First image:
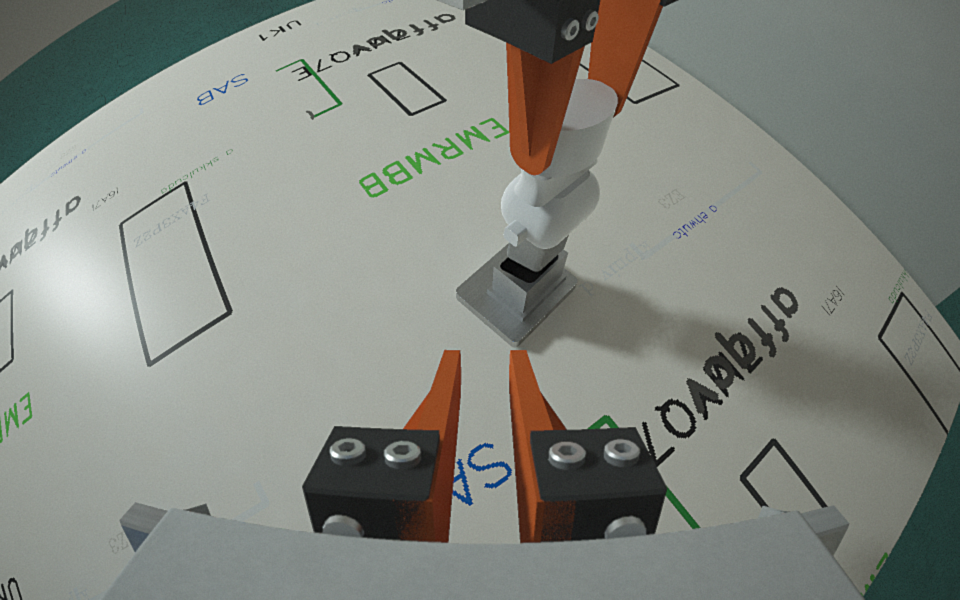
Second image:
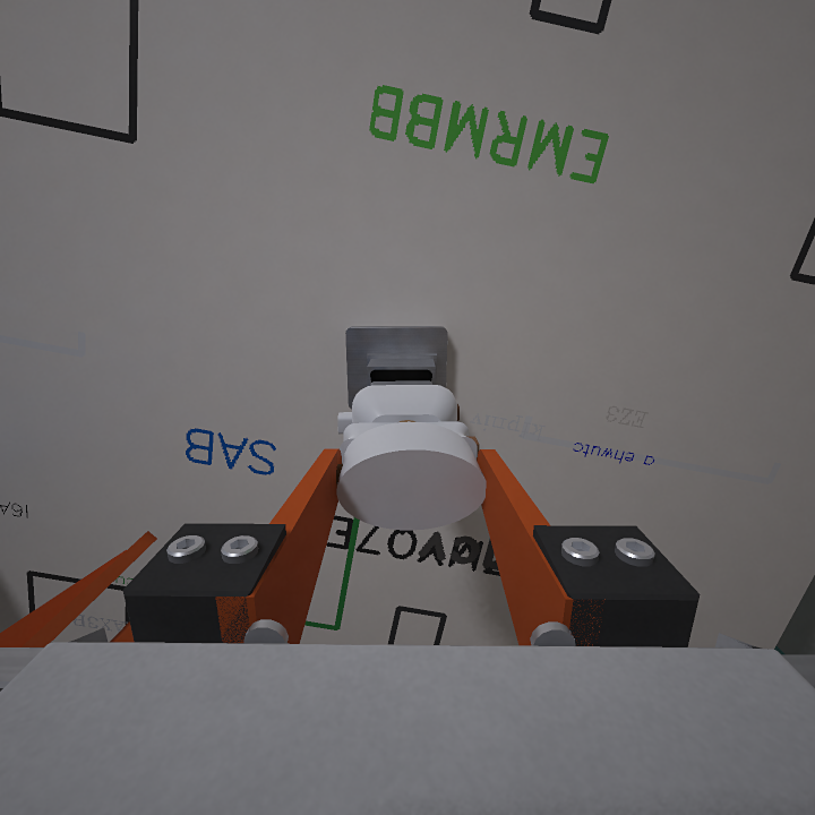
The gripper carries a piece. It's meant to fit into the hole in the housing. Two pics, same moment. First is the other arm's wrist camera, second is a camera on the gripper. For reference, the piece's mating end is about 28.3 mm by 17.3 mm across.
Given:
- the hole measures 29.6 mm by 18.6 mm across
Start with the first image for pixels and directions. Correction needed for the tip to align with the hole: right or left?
Left
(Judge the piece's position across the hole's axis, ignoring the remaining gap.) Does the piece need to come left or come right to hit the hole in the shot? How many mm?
Left, 2.1 mm
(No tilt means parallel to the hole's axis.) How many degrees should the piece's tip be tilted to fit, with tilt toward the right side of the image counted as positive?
3°
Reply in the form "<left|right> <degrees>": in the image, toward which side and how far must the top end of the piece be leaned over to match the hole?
left 3
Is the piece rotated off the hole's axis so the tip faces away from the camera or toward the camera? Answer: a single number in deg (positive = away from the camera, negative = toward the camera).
-2
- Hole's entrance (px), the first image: (531,259)
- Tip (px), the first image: (537,249)
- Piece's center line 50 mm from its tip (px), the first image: (558,174)
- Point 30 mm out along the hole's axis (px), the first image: (538,221)
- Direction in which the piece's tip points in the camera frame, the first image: [-0.06, 0.51, 0.86]
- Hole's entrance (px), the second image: (401,388)
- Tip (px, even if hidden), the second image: (401,398)
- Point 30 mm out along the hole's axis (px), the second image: (399,406)
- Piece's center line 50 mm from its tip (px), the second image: (406,440)
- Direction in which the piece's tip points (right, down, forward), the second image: [-0.04, -0.30, 0.95]
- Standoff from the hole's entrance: 10.0 mm
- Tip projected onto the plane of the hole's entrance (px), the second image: (402,393)
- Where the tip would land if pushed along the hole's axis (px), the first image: (535,261)
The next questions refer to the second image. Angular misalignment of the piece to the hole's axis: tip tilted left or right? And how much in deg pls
Left, 3°
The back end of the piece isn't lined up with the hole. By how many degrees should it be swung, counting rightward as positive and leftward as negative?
-3°
